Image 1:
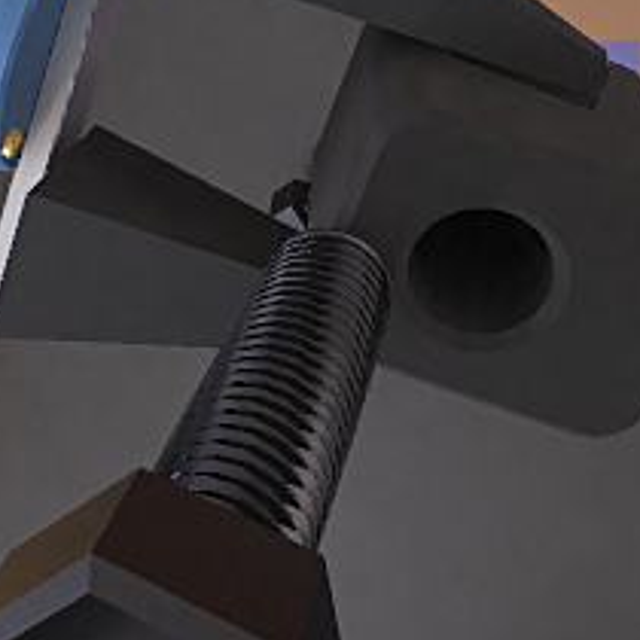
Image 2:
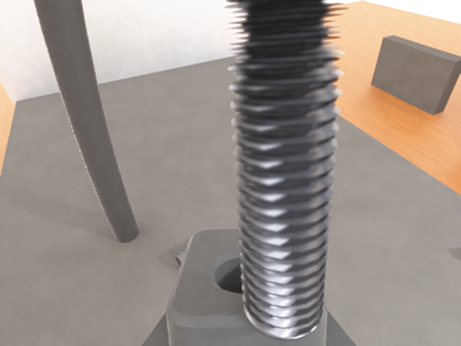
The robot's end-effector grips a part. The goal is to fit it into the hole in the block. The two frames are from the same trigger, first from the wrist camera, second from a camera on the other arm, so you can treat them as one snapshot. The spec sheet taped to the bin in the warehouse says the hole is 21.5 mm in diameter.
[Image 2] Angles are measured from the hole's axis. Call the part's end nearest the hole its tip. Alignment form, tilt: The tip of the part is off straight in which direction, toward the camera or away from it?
The tip is off straight by 10° away from the camera.
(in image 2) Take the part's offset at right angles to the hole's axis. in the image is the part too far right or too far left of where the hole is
too far right
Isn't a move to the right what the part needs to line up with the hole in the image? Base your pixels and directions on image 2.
No
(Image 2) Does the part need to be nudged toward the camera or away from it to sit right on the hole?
Away from it
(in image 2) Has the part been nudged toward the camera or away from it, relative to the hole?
Toward it
